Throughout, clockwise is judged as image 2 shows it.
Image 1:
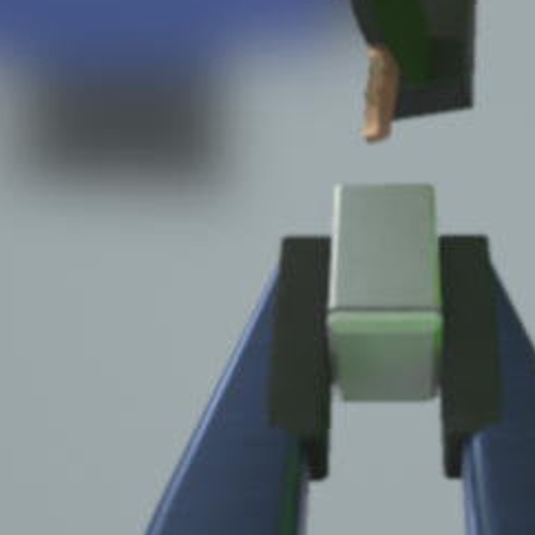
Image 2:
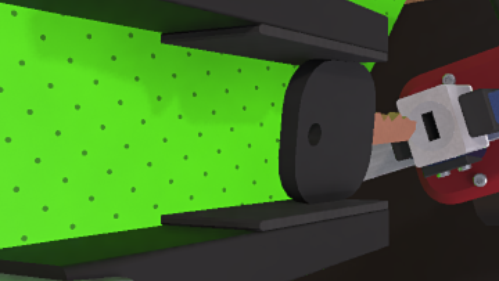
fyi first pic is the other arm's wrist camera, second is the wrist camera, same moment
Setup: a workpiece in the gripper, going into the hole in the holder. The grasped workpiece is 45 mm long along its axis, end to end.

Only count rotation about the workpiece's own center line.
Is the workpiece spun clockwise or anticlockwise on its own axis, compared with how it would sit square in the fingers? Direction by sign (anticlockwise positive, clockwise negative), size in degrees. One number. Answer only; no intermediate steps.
-8

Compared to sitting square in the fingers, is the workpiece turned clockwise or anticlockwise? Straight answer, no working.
clockwise
